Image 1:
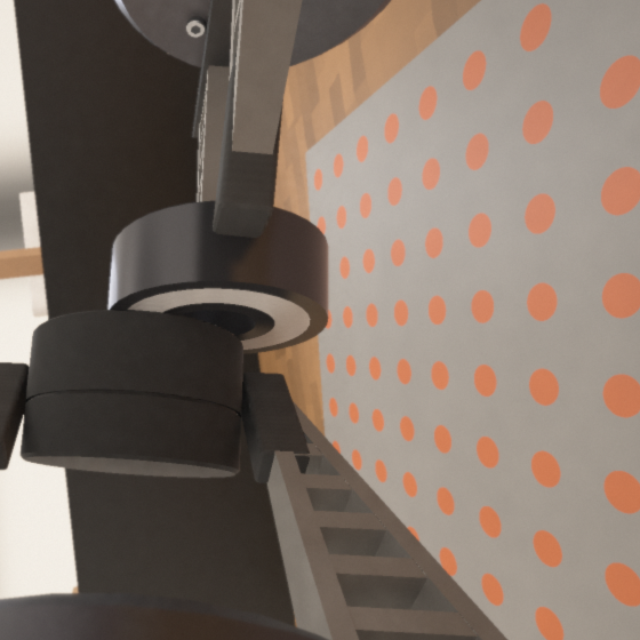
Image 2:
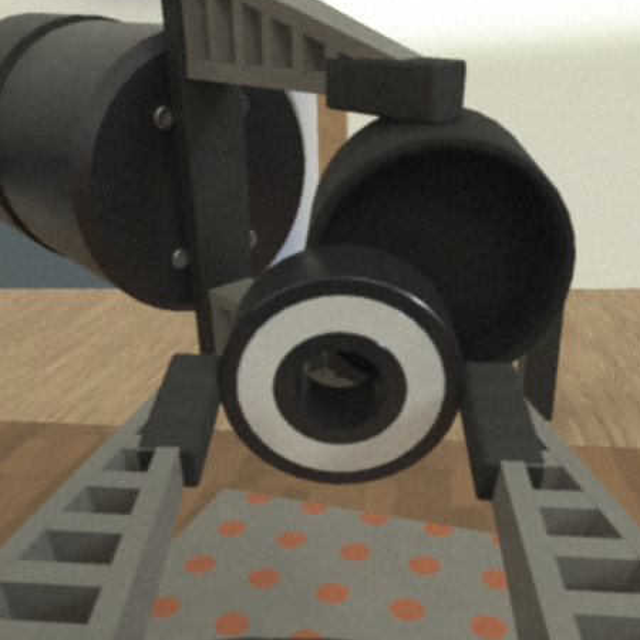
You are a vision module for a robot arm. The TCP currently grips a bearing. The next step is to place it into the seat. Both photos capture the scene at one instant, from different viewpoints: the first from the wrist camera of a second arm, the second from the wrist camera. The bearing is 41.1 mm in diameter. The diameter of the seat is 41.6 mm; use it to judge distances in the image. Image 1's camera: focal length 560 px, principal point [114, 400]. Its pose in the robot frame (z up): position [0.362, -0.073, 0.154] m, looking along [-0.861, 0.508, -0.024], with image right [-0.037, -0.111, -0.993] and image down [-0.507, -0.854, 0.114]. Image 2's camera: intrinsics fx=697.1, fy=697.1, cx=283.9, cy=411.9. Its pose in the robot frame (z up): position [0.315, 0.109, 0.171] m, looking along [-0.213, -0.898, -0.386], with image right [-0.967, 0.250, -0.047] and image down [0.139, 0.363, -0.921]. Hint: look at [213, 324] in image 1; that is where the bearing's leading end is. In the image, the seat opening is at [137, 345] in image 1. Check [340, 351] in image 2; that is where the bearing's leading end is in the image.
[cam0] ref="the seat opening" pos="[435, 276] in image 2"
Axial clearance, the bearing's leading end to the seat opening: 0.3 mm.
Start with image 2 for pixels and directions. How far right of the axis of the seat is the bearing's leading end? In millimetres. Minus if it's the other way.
-18
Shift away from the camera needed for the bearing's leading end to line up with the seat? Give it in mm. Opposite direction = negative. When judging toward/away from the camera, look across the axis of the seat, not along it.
-12
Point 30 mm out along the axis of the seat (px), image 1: [145, 220]
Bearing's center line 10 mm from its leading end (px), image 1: [215, 275]
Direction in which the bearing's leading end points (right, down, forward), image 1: [-0.07, 0.98, -0.19]
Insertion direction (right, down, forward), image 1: [-0.07, 0.98, -0.19]
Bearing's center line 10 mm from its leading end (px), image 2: [339, 379]
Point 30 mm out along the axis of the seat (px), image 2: [456, 364]
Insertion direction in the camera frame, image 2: [0.08, -0.56, 0.83]
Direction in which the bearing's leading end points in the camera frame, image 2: [0.08, -0.56, 0.83]
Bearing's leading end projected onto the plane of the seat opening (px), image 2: [340, 350]
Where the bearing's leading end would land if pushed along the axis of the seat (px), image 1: [213, 326]
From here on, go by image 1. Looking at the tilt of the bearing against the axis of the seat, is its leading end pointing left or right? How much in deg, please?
0 deg
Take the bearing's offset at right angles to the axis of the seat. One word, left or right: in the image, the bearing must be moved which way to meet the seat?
left
